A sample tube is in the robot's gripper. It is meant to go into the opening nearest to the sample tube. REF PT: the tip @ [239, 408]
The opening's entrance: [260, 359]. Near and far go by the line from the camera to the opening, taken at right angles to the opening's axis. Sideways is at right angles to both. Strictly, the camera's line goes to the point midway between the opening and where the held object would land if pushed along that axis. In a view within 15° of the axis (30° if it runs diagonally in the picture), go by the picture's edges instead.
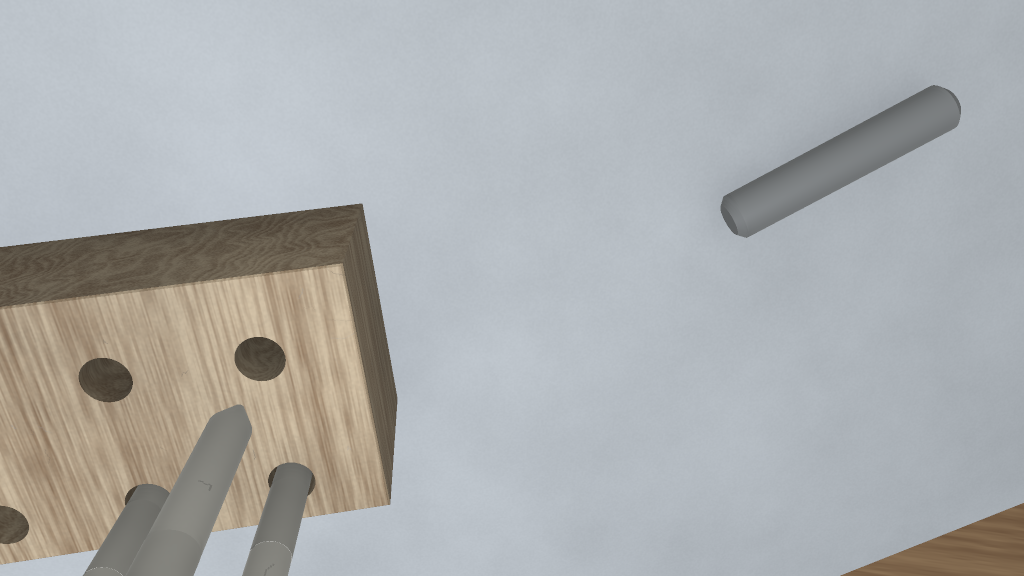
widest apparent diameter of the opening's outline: 52 px
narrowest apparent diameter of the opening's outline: 44 px
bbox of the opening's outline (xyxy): [234, 336, 285, 381]
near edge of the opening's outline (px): [269, 339]
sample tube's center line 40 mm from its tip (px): [169, 556]
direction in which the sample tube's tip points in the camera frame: [-0.12, -0.36, 0.93]
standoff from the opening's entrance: 11 mm
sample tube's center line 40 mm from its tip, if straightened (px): [169, 556]
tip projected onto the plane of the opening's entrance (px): [251, 381]
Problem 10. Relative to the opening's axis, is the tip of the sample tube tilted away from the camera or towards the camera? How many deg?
0.0 degrees
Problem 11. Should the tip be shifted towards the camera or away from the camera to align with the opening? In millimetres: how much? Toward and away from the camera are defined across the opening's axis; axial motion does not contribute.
towards, 6 mm
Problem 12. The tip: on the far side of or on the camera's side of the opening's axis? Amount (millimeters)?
far side, 6 mm
